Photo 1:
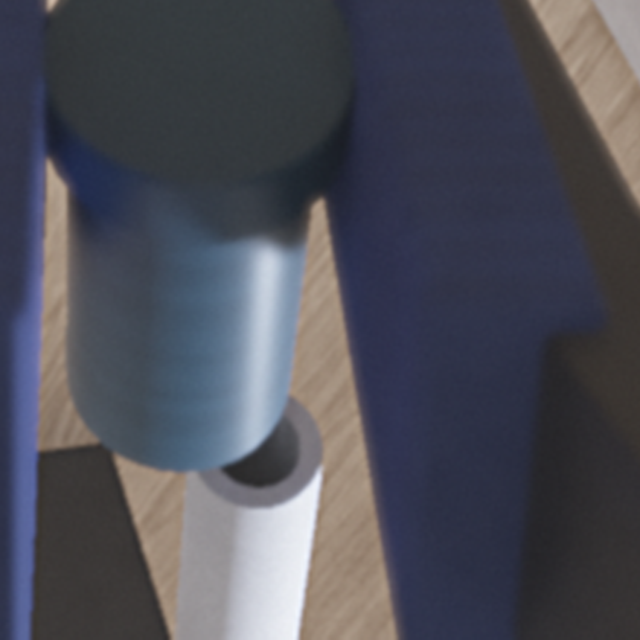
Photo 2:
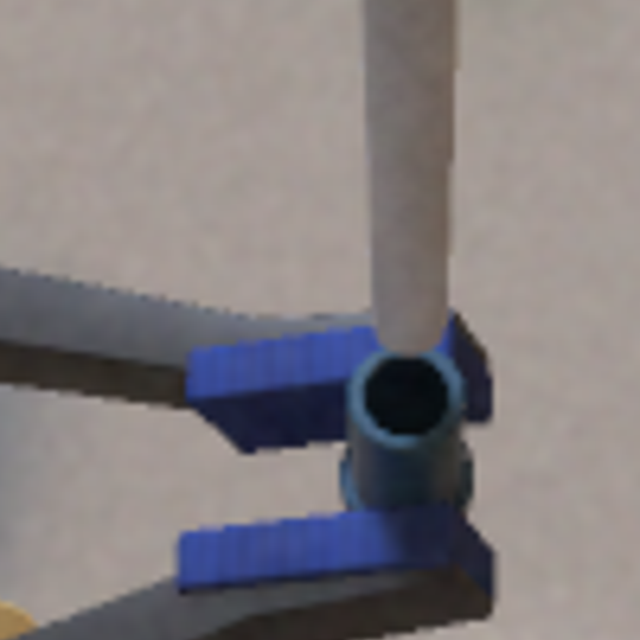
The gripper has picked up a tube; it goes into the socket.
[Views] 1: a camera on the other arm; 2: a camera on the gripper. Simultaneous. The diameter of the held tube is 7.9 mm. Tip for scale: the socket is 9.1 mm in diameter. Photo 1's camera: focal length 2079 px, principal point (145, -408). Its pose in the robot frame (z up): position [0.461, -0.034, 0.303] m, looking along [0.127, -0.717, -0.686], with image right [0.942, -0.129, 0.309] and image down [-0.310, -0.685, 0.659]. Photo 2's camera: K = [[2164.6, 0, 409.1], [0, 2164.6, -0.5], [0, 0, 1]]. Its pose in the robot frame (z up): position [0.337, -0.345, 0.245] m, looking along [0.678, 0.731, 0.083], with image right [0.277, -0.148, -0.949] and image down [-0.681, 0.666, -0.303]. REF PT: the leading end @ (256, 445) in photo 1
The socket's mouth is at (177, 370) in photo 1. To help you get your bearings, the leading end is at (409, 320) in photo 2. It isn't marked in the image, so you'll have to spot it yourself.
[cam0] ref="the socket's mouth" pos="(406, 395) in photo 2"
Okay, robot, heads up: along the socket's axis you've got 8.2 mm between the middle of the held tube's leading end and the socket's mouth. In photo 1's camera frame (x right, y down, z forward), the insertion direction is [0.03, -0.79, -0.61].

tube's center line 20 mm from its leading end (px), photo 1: (237, 613)
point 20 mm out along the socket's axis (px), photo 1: (165, 552)
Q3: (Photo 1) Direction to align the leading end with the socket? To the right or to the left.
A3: left
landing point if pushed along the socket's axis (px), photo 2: (409, 352)
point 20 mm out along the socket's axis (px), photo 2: (406, 315)
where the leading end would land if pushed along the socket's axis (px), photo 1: (264, 366)
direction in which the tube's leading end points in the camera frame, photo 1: [0.03, -0.79, -0.61]
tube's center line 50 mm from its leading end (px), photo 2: (409, 71)
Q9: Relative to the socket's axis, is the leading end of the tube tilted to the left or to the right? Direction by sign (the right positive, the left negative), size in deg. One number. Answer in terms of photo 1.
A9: 0
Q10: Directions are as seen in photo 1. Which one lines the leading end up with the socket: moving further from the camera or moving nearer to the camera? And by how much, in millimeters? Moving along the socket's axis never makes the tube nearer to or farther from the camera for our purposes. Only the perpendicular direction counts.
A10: nearer, 0.9 mm
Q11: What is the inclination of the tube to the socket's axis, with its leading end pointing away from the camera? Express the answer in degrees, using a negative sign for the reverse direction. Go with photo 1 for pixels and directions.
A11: 0
